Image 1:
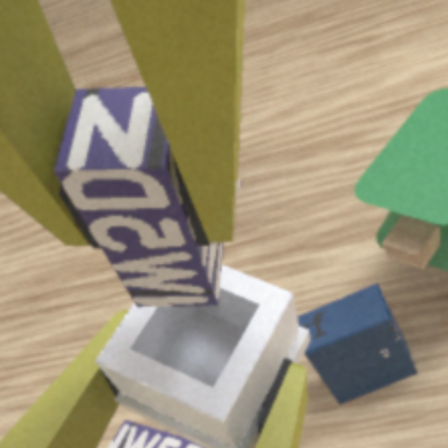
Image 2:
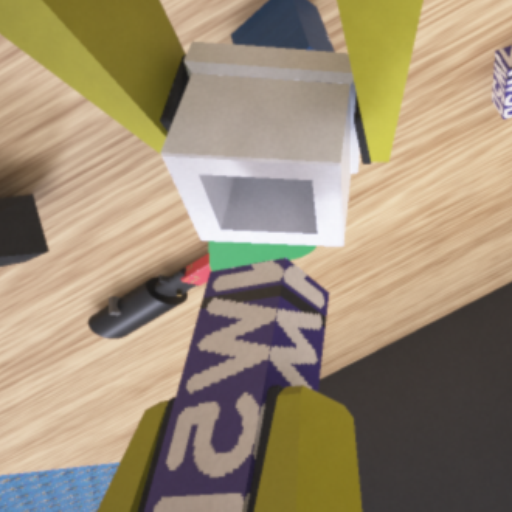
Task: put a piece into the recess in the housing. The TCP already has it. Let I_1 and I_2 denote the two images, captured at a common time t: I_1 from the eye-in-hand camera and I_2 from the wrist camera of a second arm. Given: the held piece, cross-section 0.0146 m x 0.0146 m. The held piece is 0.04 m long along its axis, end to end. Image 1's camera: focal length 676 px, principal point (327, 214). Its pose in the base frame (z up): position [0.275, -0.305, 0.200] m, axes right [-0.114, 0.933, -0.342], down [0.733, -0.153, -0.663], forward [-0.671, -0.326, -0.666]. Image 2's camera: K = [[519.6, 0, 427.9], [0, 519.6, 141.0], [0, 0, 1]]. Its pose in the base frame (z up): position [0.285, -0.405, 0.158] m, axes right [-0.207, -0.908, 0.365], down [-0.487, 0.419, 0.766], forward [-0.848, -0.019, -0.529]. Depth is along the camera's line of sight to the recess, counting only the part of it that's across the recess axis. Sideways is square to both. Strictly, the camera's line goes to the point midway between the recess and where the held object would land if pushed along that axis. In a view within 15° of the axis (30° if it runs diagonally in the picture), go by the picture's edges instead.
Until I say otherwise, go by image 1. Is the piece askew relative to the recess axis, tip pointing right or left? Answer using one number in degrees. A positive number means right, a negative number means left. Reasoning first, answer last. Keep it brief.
Tip at (182, 271)
30 mm back along its center line: (139, 172)
If it were straight, that would be at (139, 172)
The difference has a component of 0.0 px left
At about 6.99 px/mm, that's 0.0 / 6.99 = 0.0 mm
Its rear end leans asin(0.0 / 30) = 0° that way
Final answer: 0
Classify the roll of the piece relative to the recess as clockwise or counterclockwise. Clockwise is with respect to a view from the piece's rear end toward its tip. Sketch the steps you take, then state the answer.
Across its tip, its midline runs from (143, 272) to (221, 270)
Matched to the recess, that would run from (149, 257) to (216, 285)
So it's rolled about 26° counterclockwise
Final answer: Counterclockwise
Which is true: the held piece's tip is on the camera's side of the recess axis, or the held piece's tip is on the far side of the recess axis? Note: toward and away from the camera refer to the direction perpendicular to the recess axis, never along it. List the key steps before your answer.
Image 1: tip at (182, 271), recess at (196, 326)
Image 2: tip at (272, 281), recess at (263, 206)
Let g be the gap along the axis, d the offset away from image 1's camera, and s the offset to the right in image 1
s ≈ 1.8 mm
In image 1 it looks 10.2 mm out along the axis: 0.46 g + 0.89 d - 0.01 s = 10.2
In image 2 it looks 12.3 mm out along the axis: 0.86 g + 0.21 d + 0.47 s = 12.3
Solving: g = 12.0 mm, d = 5.3 mm
Final answer: Far side
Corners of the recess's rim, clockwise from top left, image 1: (180, 270), (260, 304), (213, 387), (129, 348)
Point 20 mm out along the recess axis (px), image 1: (173, 277)
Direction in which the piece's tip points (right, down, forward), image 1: [0.03, 0.55, 0.83]
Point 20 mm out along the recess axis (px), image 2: (238, 316)
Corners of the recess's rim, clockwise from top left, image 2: (198, 174), (312, 180), (318, 234), (220, 230)
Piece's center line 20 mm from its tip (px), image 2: (248, 408)
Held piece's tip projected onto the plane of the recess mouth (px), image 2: (283, 221)
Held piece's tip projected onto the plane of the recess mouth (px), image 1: (195, 300)
